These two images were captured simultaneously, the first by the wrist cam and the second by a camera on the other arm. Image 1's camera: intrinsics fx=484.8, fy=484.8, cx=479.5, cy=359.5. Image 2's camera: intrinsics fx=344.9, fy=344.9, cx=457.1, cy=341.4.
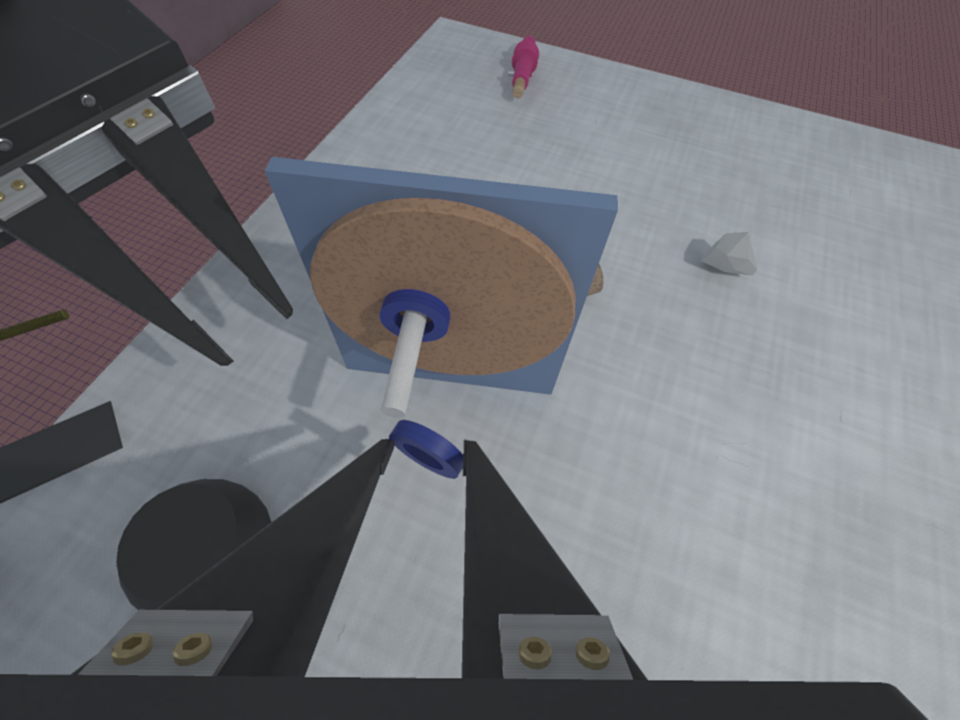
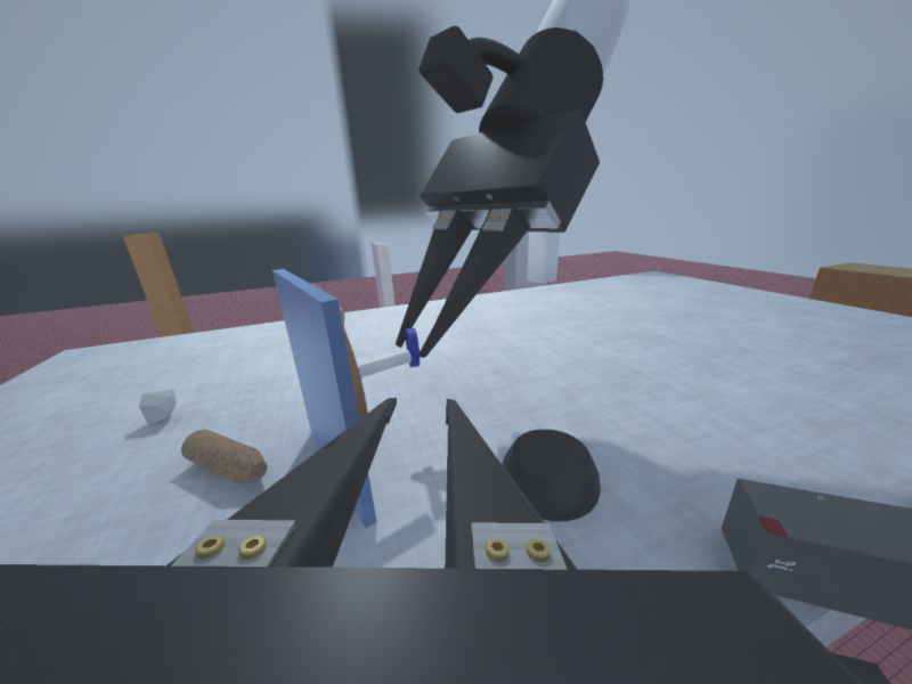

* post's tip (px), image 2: [407, 356]
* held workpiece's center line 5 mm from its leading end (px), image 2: [415, 347]

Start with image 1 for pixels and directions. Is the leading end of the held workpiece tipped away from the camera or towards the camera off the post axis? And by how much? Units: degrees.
5 deg towards
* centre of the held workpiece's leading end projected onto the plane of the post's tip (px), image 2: [397, 351]
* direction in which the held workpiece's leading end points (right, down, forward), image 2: [-0.97, 0.11, -0.24]
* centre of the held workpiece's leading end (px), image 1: [431, 442]
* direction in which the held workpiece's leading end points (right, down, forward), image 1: [0.47, -0.77, 0.43]
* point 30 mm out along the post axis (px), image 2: [445, 344]
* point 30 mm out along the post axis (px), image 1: [372, 496]

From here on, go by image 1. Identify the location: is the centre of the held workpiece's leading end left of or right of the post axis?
right

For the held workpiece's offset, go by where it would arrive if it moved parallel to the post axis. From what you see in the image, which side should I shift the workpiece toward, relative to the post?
The left
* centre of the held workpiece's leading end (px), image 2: [408, 348]
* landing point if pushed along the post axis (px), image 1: [436, 420]
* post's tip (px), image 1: [392, 412]
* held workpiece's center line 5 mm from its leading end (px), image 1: [424, 454]

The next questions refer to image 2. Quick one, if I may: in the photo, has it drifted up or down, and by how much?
Up, 5 mm

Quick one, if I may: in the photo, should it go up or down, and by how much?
Down, 5 mm

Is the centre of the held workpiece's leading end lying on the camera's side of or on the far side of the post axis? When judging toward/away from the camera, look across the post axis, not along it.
far side

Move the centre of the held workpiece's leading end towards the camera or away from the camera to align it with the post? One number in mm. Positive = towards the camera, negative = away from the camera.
15
